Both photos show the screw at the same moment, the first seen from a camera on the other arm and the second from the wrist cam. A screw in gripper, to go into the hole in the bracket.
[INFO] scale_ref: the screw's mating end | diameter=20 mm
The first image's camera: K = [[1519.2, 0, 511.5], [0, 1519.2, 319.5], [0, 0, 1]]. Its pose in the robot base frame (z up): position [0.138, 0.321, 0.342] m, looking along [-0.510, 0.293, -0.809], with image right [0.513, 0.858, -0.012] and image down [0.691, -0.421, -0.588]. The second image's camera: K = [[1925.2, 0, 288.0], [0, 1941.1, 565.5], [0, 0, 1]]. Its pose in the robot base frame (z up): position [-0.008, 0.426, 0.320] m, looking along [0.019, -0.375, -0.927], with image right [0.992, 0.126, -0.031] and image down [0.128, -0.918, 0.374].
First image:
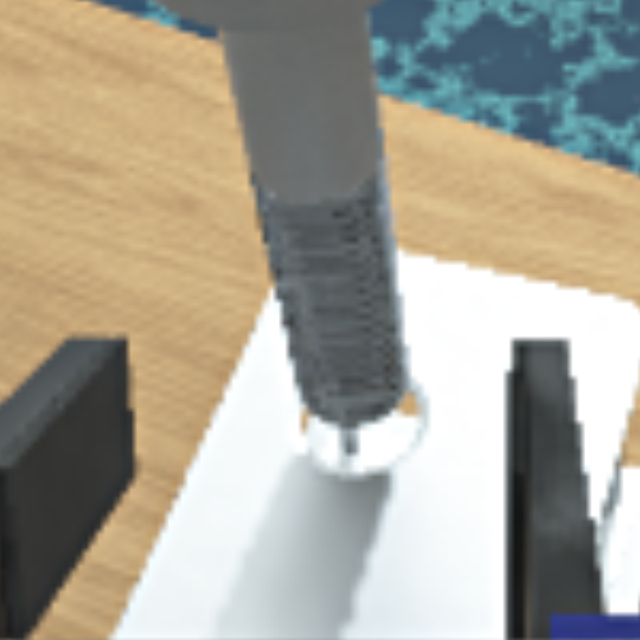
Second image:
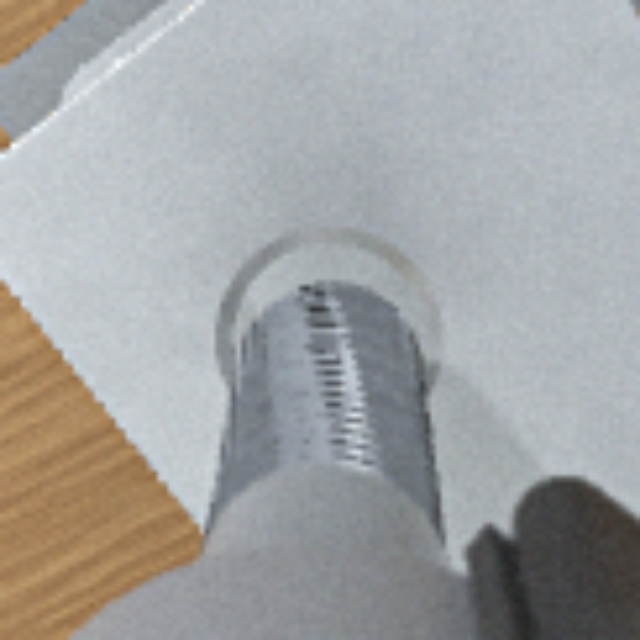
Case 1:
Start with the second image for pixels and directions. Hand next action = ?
It's lined up and straight, so slide it straight in.
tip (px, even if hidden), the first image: (354, 382)
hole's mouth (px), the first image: (359, 414)
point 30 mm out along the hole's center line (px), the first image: (342, 315)
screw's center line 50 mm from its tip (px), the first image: (322, 192)
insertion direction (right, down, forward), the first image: [0.01, 0.59, 0.81]
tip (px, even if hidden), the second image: (330, 370)
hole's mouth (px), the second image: (329, 341)
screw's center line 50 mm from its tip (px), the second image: (324, 542)
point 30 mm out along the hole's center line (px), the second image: (325, 425)
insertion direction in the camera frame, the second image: [0.03, -0.37, 0.93]
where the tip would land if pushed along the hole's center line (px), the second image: (331, 342)
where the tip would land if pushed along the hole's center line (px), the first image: (360, 416)
